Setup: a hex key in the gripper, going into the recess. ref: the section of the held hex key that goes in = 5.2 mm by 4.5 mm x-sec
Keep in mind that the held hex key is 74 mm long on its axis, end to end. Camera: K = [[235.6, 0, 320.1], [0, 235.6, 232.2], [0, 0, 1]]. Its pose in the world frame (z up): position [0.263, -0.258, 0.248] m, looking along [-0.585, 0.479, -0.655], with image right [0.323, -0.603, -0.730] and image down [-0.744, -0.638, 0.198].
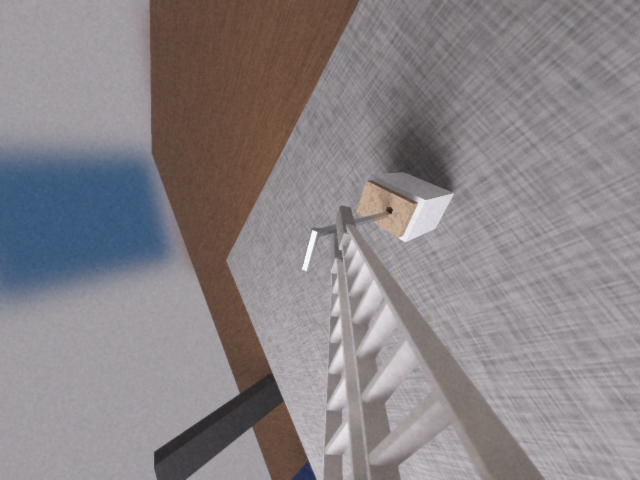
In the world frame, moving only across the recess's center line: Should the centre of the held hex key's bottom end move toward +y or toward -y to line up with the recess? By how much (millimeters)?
+y, 1 mm
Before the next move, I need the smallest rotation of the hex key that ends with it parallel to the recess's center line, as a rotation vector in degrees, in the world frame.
[0, 0, 0]
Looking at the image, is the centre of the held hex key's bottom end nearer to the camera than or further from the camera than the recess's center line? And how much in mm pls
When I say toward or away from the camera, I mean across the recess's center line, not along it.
further, 2 mm
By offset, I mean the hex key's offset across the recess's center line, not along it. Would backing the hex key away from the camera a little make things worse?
Yes
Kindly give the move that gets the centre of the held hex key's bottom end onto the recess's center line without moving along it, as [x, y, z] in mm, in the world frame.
[3.2, 0.6, 0.0]
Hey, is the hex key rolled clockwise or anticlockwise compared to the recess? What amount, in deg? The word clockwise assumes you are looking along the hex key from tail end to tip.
Unclear from this view: somewhere between 12° clockwise and 26° anticlockwise. A closer look or another angle would help.
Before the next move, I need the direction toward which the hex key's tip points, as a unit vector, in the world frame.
[0.00, 0.00, -1.00]
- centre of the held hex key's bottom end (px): [386, 214]
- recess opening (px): [389, 210]
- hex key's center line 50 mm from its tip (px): [341, 226]
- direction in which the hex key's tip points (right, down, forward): [0.73, -0.20, 0.65]
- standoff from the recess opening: 2 mm
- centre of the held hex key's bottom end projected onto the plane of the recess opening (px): [387, 213]
